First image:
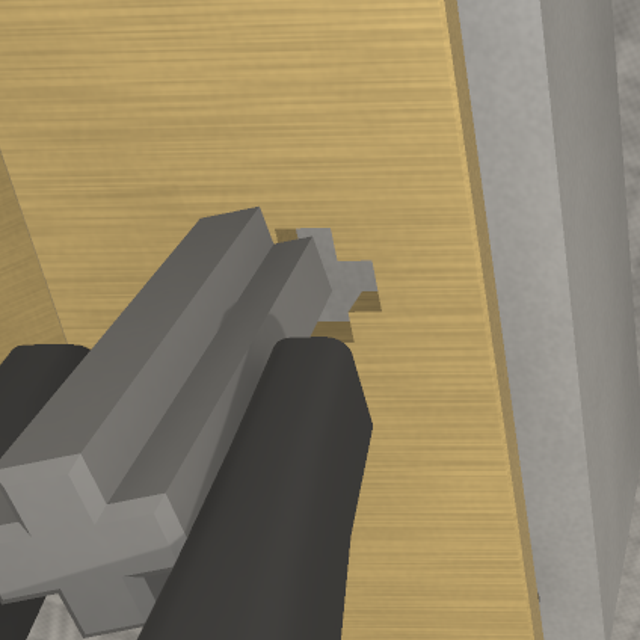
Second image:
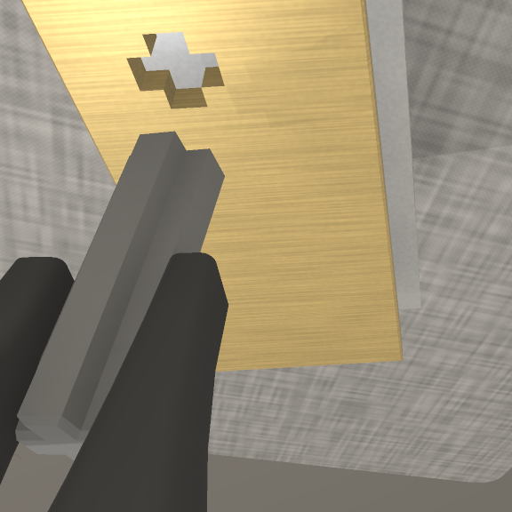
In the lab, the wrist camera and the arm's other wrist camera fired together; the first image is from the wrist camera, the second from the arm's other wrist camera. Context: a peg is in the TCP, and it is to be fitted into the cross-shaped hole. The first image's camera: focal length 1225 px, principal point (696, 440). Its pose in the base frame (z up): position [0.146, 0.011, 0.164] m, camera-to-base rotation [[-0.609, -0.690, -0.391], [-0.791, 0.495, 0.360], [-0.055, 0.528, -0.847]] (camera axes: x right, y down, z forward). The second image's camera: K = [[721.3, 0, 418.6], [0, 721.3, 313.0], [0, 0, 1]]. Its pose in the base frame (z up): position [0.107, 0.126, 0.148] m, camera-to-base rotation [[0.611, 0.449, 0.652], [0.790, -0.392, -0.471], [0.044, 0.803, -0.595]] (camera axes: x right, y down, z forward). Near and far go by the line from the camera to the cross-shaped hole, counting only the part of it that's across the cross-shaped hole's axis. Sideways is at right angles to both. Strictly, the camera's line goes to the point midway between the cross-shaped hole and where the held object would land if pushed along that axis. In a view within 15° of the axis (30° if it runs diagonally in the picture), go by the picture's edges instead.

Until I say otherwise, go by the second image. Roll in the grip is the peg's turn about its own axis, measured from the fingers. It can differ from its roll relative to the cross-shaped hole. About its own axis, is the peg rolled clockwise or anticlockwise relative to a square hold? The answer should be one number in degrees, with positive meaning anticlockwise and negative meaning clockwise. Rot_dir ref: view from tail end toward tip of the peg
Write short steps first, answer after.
Across its tip, its midline runs from (145, 164) to (213, 159)
Square in the fingers, that would run from (142, 160) to (215, 163)
So it's rolled about 8° anticlockwise
So: +8
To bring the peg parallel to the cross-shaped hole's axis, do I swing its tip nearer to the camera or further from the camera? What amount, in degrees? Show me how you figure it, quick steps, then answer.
If it were straight, the peg would be seen about 44° from end-on
It's seen about 49° from end-on
Its tail end leans 49 - 44 = 5° further from the camera, so its tip points nearer to the camera
So: Further, 5 degrees
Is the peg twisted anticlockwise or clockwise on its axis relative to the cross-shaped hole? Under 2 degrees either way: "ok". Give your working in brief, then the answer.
Across its tip, its midline runs from (145, 164) to (213, 159)
Matched to the cross-shaped hole, that would run from (142, 160) to (215, 163)
So it's rolled about 8° anticlockwise
So: Anticlockwise
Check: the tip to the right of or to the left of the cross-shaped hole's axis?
Right
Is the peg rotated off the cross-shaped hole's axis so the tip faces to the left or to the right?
Right
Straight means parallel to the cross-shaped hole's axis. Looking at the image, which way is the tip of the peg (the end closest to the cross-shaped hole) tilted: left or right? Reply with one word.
right
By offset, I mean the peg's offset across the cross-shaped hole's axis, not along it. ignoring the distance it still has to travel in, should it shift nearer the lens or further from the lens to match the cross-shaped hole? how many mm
nearer the lens, 5.2 mm
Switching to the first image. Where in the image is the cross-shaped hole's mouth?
(315, 287)
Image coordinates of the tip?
(257, 274)
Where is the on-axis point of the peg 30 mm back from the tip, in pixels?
(132, 470)
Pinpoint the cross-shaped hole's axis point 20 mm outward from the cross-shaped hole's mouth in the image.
(230, 400)
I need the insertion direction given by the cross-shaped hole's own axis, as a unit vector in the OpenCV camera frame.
[0.05, -0.53, 0.85]
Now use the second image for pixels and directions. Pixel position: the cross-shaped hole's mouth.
(176, 72)
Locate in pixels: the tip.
(179, 162)
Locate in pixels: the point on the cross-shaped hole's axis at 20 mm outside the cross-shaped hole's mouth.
(148, 180)
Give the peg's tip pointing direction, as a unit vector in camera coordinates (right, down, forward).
[0.08, -0.82, 0.56]
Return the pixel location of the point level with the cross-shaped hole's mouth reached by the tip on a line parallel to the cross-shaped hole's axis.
(190, 110)
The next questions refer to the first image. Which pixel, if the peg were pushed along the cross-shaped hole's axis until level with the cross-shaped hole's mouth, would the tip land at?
(300, 224)
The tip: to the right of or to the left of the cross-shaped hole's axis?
Left
